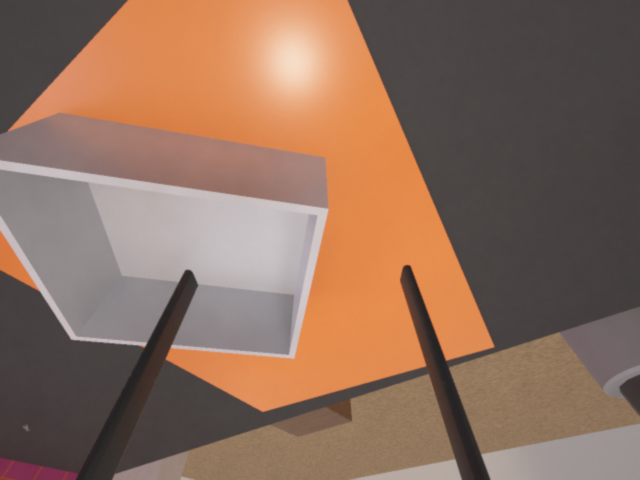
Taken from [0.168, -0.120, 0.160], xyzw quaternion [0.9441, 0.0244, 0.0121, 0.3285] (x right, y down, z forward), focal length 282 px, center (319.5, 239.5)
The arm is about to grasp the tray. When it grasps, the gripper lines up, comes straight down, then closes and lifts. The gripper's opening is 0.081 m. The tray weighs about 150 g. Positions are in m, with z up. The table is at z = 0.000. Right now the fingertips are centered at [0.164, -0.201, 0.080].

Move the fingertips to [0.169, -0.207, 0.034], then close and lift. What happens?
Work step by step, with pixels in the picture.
Open fingertips: [237, 223] and [386, 219]
Their height above the table: 0.034 m
Way in: clear.
The fingers overlap it by 0.023 m from their tips.
Width at the pads: 0.005 m
Once gripped, the pads press on it about 5° from head-on.
Weight: about 150 g
Center of mass: [197, 244], 0.080 m horizontally from the middle of where it's gripped
The pads can hold that.
Answer: It's held firmly, and lifts cleanly.
